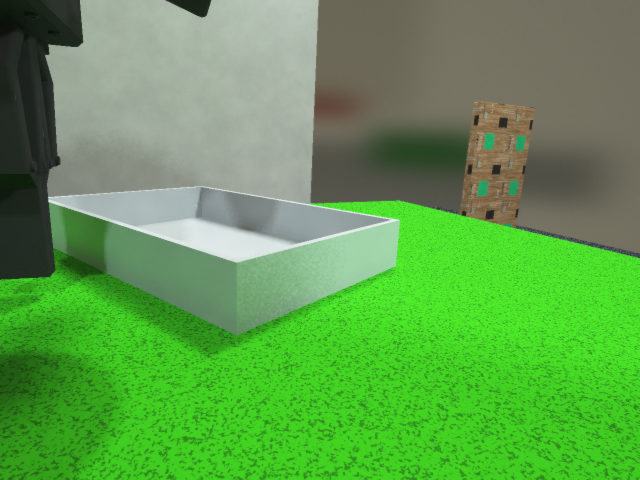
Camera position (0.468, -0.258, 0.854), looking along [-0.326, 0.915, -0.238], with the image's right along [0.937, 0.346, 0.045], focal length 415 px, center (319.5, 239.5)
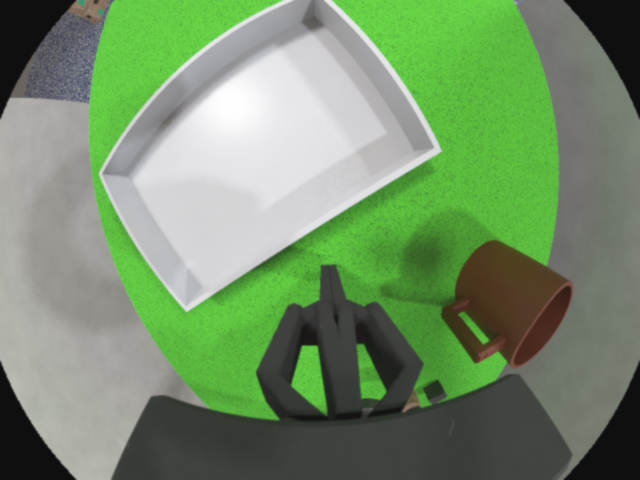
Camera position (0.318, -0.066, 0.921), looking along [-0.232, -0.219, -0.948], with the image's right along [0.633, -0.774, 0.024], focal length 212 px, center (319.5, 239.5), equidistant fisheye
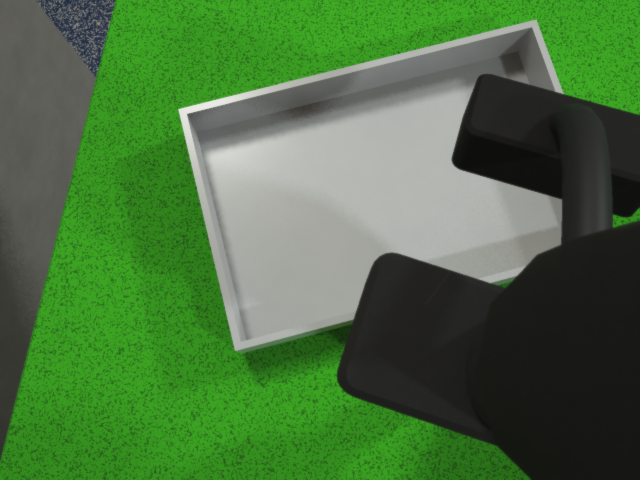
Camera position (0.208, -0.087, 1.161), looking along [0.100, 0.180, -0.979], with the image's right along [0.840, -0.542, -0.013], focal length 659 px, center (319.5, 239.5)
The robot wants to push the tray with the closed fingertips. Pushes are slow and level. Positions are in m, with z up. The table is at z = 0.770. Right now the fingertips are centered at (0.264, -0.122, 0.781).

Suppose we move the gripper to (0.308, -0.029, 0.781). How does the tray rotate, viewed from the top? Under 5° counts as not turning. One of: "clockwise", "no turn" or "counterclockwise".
counterclockwise
